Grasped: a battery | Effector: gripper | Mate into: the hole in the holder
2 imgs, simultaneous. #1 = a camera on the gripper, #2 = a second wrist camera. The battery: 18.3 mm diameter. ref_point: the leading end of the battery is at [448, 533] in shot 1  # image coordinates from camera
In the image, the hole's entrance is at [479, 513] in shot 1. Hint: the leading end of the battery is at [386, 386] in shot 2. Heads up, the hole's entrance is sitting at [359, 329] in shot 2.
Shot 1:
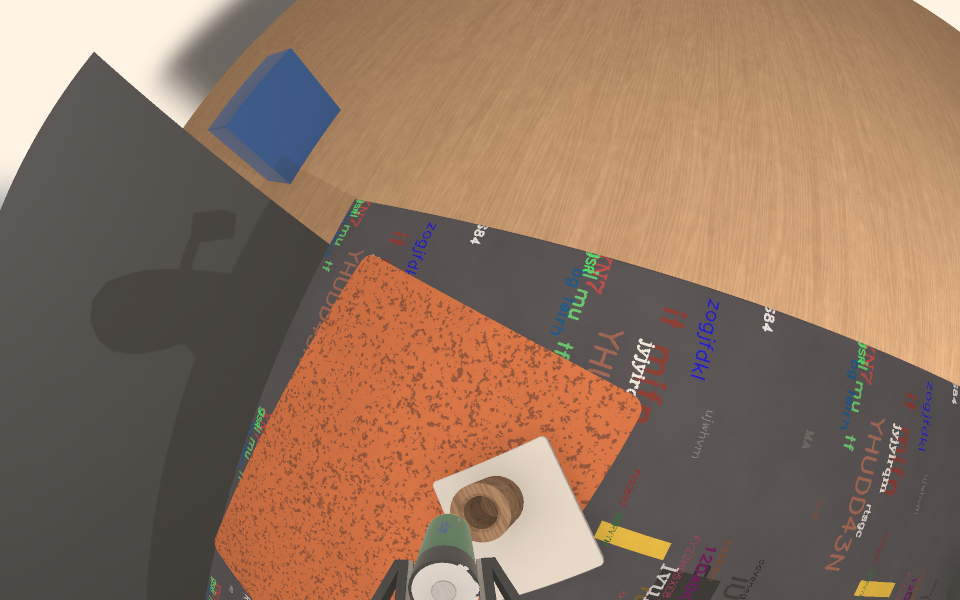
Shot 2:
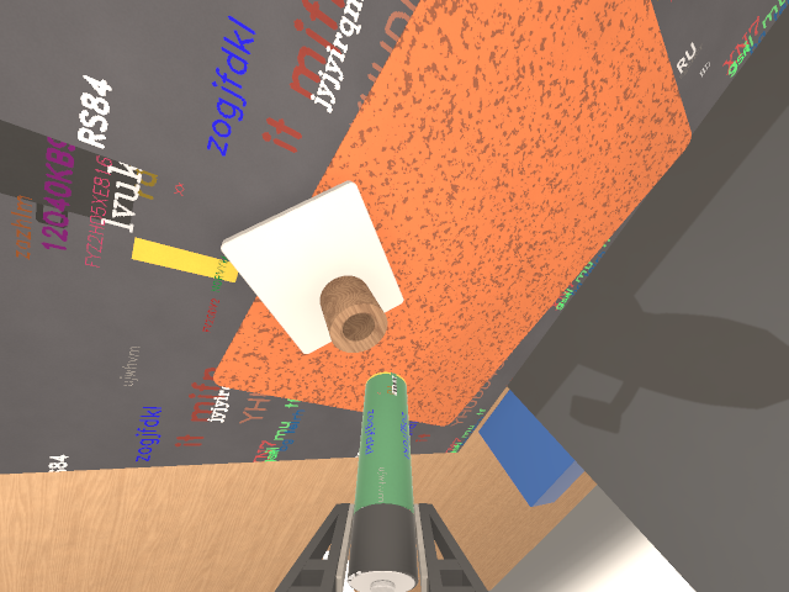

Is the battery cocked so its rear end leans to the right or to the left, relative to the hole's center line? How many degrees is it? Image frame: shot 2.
20° left
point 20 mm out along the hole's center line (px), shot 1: [467, 521]
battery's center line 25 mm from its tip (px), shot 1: [447, 549]
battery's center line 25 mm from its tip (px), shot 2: [385, 438]
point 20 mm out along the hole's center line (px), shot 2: [370, 351]
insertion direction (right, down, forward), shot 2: [-0.35, -0.48, 0.81]
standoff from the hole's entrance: 44.5 mm
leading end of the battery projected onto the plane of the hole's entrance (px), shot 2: [359, 329]
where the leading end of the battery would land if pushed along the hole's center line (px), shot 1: [479, 513]
